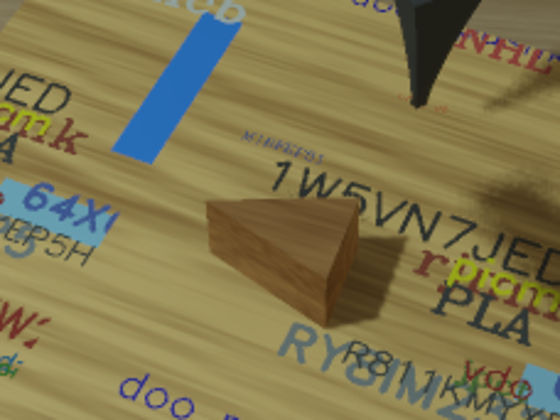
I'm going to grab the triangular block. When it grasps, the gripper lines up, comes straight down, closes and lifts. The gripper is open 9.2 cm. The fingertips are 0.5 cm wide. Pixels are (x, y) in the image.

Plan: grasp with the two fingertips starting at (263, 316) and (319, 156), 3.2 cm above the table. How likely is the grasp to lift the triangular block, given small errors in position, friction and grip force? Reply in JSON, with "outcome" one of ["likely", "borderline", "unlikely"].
{"outcome": "likely"}
